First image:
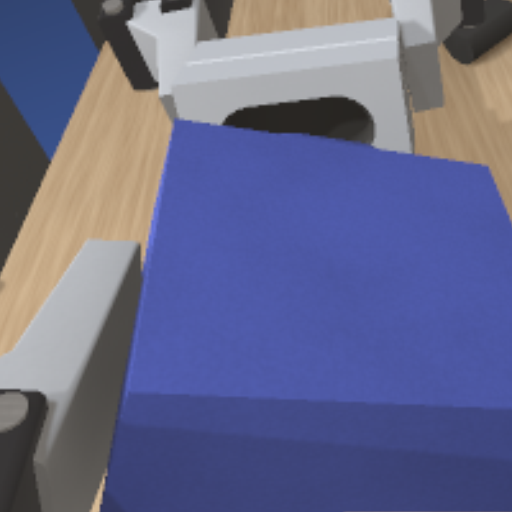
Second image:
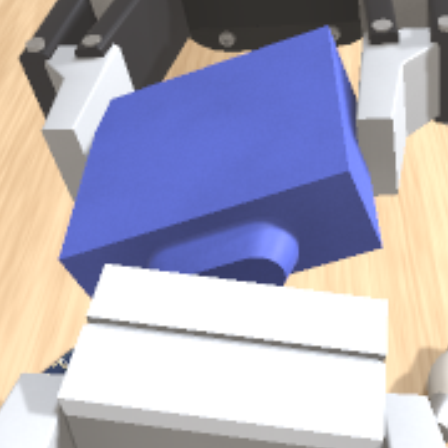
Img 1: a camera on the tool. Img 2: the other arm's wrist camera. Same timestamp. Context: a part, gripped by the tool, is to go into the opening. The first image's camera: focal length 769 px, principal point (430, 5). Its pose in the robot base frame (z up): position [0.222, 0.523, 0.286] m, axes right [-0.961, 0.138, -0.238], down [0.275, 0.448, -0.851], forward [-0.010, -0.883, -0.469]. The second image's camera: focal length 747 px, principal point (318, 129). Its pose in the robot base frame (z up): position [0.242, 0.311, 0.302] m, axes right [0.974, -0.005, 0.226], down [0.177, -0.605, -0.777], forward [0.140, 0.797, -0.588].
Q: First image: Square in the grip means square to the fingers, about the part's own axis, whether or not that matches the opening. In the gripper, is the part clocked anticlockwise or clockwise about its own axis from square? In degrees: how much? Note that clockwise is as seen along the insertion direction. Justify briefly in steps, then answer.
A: Across its tip, its midline runs from (260, 152) to (382, 169)
Square in the fingers, that would run from (258, 163) to (384, 158)
So it's rolled about 13° clockwise
Answer: Clockwise, 13°

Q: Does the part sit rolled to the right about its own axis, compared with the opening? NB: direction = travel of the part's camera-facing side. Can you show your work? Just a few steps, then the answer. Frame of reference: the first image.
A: Across its tip, its midline runs from (260, 152) to (382, 169)
Matched to the opening, that would run from (259, 173) to (384, 148)
So it's rolled about 25° to the right
Answer: Yes

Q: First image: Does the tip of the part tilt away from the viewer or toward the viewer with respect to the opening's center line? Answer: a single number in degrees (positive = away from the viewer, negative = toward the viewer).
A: -4
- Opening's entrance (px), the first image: (297, 135)
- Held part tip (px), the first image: (322, 160)
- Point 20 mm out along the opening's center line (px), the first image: (283, 191)
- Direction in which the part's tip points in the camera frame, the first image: [-0.19, -0.44, 0.88]
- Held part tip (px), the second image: (220, 288)
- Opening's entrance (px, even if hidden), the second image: (244, 329)
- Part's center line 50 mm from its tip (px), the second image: (229, 124)
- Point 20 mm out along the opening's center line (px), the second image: (261, 236)
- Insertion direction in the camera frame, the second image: [-0.09, 0.69, -0.71]
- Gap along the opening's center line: 8.5 mm
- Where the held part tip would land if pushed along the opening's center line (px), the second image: (211, 329)
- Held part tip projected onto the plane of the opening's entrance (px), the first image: (326, 138)

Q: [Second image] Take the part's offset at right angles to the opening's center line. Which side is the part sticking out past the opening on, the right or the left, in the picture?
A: left

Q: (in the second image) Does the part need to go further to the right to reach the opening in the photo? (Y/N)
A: Y
